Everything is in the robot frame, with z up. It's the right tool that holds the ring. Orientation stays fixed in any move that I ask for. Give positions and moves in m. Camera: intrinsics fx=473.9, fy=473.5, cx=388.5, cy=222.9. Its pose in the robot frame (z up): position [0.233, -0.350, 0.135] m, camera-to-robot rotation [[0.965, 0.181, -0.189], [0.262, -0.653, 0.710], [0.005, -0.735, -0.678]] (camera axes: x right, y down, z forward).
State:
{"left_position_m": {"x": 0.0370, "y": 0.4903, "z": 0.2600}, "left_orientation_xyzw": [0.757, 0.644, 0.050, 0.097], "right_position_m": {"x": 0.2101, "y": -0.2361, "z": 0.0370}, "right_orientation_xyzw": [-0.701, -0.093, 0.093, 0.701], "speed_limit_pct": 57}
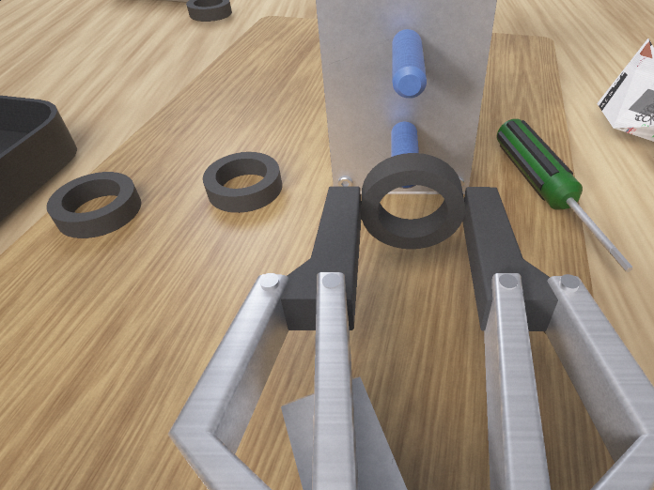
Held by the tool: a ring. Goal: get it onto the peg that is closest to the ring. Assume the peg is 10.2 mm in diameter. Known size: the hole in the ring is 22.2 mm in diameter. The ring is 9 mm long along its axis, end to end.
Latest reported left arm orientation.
[0.757, 0.644, 0.050, 0.097]
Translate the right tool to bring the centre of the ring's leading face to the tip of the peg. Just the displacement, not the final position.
{"x": -0.0039, "y": 0.0088, "z": -0.0016}
